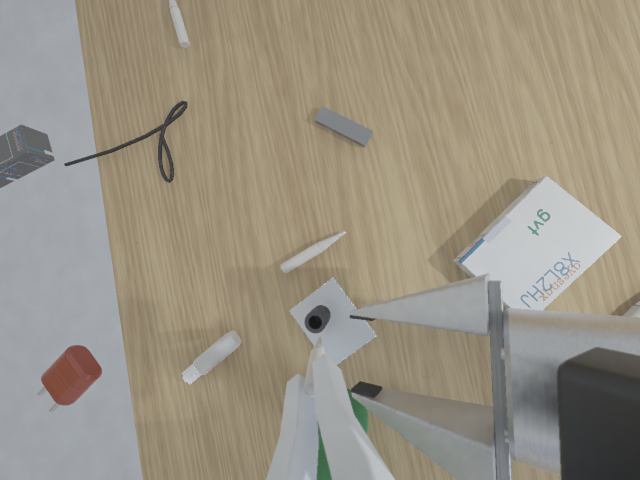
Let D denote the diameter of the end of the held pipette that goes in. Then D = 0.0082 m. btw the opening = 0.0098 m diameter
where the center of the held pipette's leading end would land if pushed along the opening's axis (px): (322, 334)
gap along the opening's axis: 9.3 mm
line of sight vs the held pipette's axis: 22 degrees
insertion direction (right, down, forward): [0.17, 0.05, 0.98]
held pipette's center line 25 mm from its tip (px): (317, 355)
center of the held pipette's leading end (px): (320, 338)
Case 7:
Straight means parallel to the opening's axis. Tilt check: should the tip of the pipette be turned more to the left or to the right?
right
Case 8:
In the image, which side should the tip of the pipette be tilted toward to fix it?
Right
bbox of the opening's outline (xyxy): [308, 315, 322, 329]
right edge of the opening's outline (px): (322, 322)
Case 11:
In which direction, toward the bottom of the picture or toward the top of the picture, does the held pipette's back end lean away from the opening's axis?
down
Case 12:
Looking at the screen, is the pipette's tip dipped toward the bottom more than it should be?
No
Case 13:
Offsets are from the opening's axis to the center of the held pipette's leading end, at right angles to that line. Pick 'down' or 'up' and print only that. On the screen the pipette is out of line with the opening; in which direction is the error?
down
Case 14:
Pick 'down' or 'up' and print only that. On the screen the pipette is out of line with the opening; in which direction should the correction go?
up
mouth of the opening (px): (315, 322)
